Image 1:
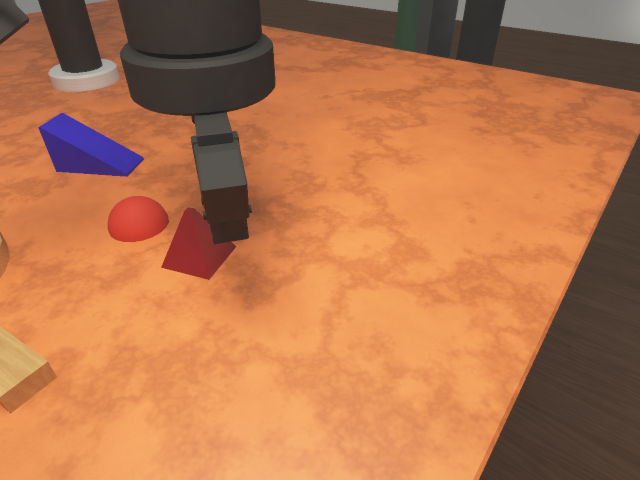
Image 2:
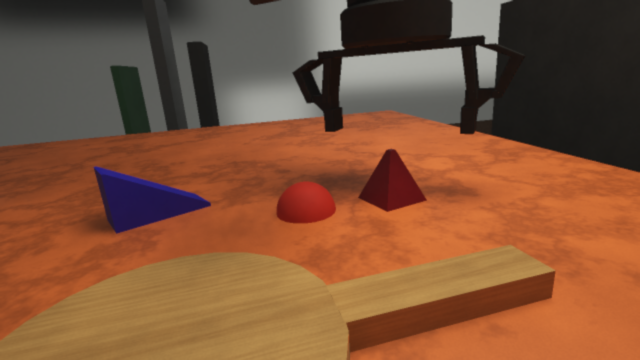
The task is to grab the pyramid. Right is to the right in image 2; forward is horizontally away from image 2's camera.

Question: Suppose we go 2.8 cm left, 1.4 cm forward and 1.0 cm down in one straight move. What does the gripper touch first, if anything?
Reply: Nothing
